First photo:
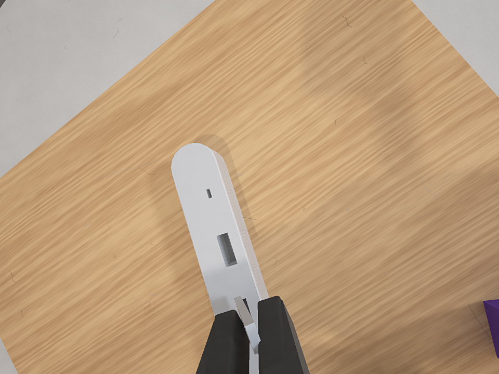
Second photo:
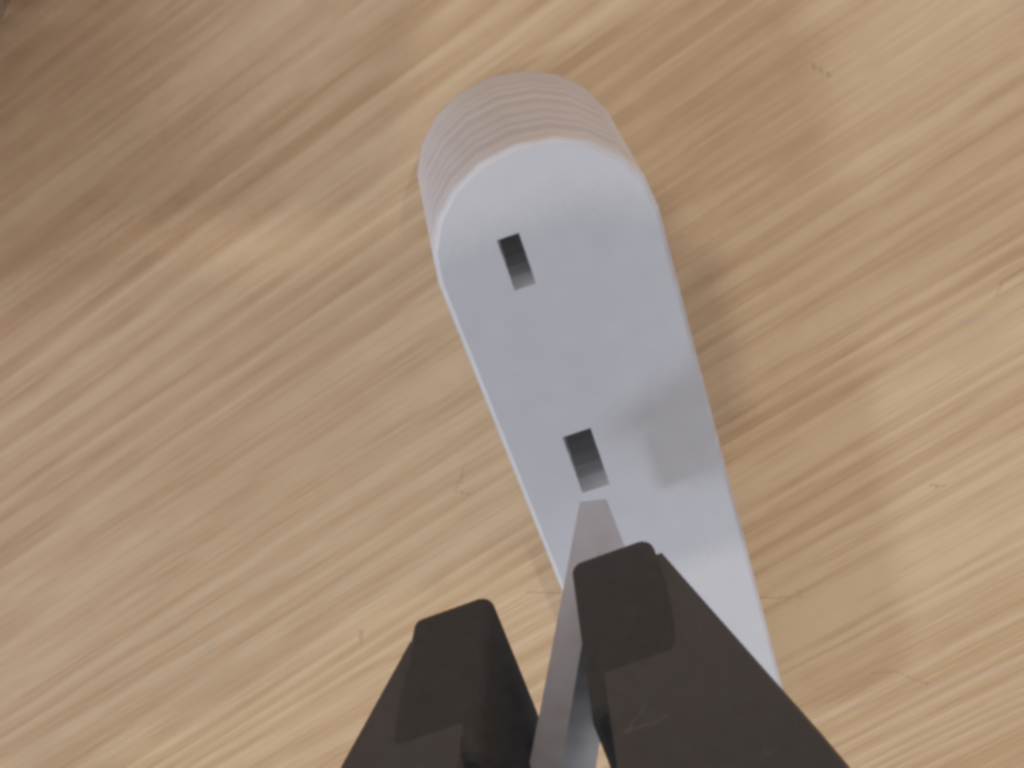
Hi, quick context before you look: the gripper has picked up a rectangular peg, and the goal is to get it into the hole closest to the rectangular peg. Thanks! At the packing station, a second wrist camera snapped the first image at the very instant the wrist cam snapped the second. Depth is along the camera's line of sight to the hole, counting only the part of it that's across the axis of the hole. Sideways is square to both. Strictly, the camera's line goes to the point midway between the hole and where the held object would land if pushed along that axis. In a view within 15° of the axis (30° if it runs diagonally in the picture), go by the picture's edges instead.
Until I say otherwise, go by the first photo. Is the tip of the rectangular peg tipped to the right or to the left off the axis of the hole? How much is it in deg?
13° left
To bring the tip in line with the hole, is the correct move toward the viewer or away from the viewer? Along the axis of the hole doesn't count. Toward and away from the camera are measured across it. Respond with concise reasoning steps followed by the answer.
The first photo: tip at (240, 306), hole at (245, 308)
The second photo: tip at (603, 526), hole at (586, 461)
Let g be the gap along the axis, d the offset away from the first photo's camera, and s the offset to the right in the first photo
s ≈ -2.2 mm
In the first photo it looks 0.2 mm out along the axis: 0.4 g + 0.92 d + 0.02 s = 0.2
In the second photo it looks 7.3 mm out along the axis: 0.64 g - 0.55 d - 0.53 s = 7.3
Solving: g = 7.1 mm, d = -2.8 mm
Answer: away
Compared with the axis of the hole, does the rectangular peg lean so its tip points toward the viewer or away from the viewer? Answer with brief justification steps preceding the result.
Tip at (240, 306)
30 mm back along its center line: (251, 332)
If it were straight, that would be at (220, 344)
The difference has a component of 23.6 px toward the viewer
At about 3.21 px/mm, that's 23.6 / 3.21 = 7.4 mm
Its tail end leans asin(7.4 / 30) = 14° that way, so its tip points away from the viewer
Answer: away
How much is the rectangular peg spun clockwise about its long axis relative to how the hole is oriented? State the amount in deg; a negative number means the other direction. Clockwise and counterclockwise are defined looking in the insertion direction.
-2
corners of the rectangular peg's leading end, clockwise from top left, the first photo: (233, 298), (240, 295), (247, 314), (240, 317)
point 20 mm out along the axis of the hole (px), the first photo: (235, 330)
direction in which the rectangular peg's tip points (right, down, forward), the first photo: [-0.15, 0.16, 0.98]
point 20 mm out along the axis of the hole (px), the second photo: (627, 588)
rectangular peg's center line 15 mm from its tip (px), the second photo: (585, 639)
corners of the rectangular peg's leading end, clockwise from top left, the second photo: (579, 501), (606, 498), (627, 551), (601, 553)
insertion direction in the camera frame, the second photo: [-0.15, -0.56, 0.82]
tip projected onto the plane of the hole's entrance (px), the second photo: (590, 485)
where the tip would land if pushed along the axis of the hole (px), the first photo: (243, 300)
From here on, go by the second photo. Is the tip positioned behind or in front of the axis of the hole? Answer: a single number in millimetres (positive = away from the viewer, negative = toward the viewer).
+3.6
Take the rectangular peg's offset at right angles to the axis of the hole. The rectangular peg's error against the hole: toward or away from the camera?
Away
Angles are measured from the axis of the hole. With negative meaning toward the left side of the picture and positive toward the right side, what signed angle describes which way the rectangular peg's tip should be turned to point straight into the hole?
-20°
